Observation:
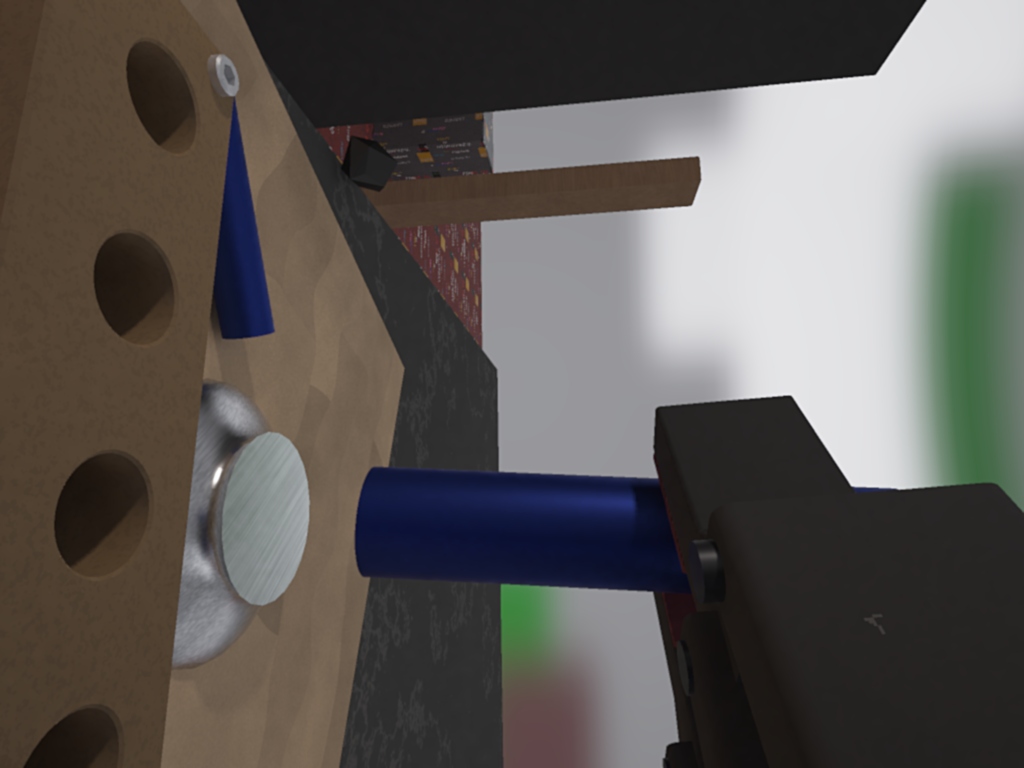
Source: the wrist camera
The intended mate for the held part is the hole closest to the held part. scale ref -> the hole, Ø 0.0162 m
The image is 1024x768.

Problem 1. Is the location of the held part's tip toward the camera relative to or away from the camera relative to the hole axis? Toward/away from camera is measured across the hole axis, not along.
Away

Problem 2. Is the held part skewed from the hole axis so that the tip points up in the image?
Yes

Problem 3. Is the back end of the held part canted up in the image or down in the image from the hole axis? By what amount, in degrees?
3 degrees down

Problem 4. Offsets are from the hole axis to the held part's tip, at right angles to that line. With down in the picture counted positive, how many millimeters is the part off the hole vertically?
1.5 mm

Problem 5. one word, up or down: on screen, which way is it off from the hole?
down

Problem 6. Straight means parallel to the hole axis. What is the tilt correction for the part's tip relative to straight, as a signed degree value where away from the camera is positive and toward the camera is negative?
+5°

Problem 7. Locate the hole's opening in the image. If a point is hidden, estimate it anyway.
x=109, y=513

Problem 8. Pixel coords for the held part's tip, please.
x=371, y=520

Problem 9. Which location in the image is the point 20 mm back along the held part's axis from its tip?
x=516, y=527

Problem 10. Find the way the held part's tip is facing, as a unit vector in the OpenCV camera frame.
[-1.00, -0.03, 0.05]

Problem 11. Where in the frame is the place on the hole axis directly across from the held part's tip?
x=353, y=509

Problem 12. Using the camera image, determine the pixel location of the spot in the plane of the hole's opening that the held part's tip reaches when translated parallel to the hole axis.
x=143, y=523
